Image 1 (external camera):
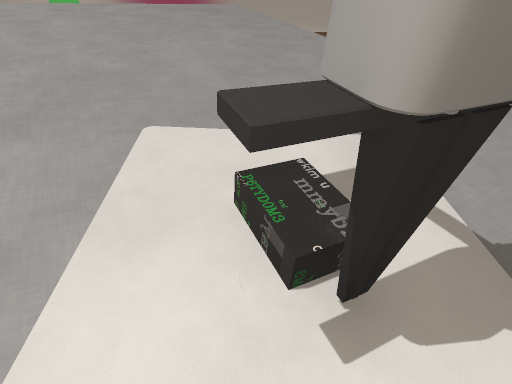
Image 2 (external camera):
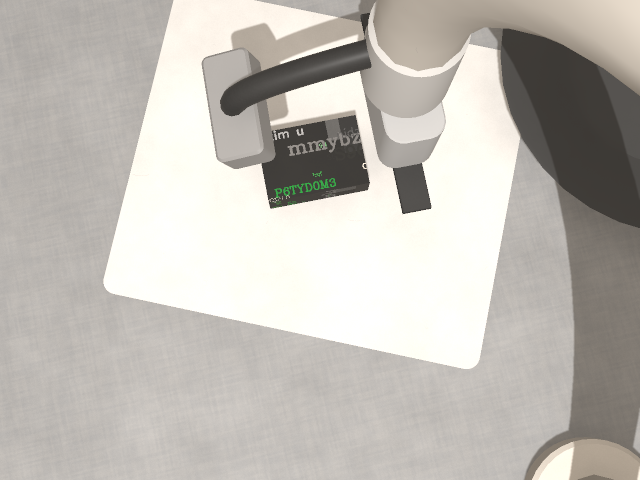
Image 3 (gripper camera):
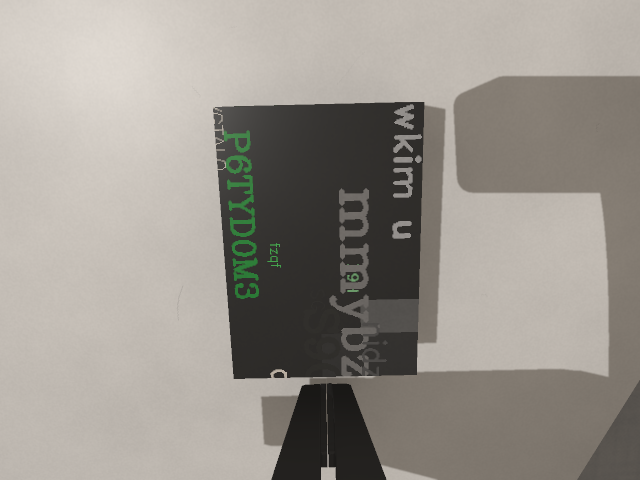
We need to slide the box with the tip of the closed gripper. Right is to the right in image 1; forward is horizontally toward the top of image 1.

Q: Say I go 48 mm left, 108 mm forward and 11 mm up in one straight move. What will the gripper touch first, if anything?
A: The box
